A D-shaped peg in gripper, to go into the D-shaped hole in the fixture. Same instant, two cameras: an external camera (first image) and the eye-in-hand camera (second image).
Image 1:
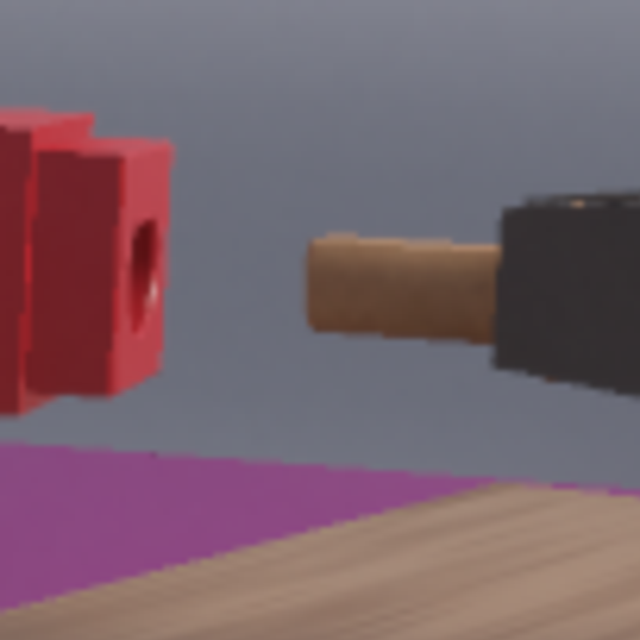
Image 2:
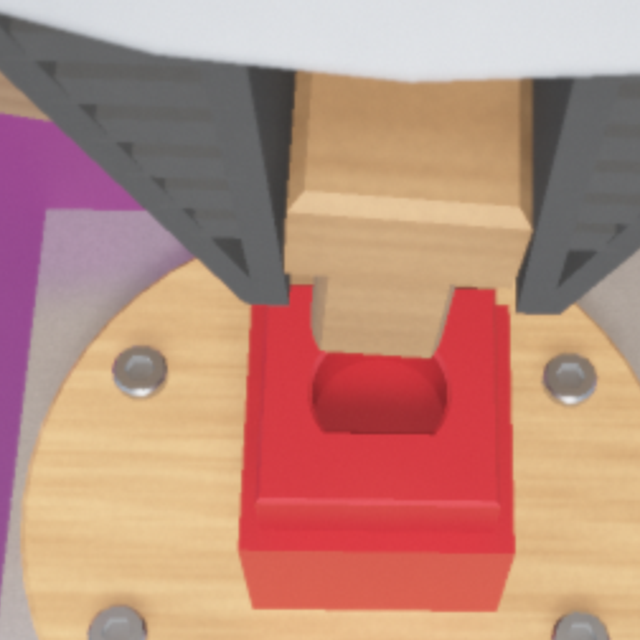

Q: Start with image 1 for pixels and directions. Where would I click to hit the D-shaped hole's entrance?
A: (143, 267)
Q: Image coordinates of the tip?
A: (316, 271)
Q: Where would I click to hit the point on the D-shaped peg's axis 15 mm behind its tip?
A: (481, 283)
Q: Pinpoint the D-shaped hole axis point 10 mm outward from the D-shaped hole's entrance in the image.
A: (252, 274)
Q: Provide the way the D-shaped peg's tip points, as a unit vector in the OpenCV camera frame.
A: [-0.94, -0.09, 0.34]
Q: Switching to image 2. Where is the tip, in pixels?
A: (376, 322)
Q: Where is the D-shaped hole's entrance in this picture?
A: (379, 390)
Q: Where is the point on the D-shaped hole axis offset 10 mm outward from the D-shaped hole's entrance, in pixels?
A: (381, 345)
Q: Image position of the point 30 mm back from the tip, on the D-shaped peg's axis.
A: (412, 122)
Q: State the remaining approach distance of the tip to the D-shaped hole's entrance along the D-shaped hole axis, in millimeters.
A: 16 mm
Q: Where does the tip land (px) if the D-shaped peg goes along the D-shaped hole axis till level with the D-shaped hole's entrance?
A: (375, 395)
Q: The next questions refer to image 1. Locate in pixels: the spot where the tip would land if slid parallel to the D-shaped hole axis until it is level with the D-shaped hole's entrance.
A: (145, 261)
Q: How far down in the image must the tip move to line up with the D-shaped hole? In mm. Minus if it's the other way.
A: 1
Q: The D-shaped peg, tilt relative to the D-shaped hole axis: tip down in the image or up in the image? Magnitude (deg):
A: 0°
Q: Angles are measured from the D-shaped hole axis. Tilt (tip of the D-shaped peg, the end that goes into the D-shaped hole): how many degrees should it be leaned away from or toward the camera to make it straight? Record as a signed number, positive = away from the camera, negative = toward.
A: -4°
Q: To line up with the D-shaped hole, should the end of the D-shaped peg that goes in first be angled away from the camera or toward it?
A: toward
